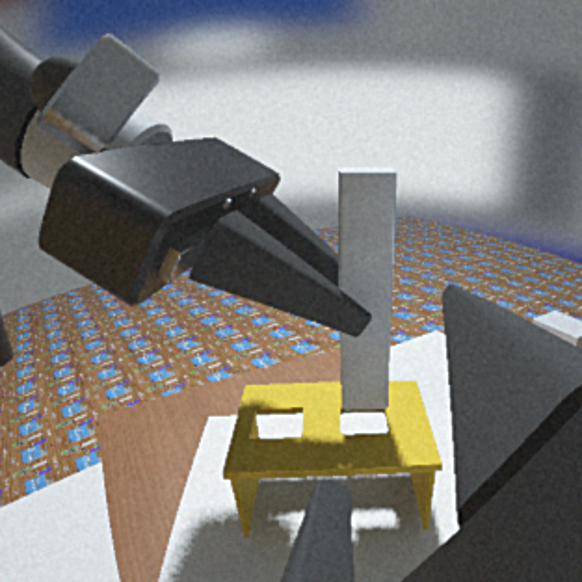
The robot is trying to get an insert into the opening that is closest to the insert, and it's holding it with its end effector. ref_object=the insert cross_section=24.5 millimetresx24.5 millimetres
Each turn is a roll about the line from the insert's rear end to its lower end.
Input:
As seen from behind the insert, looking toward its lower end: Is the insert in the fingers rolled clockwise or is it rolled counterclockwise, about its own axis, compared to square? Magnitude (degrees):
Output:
counterclockwise, 9 degrees
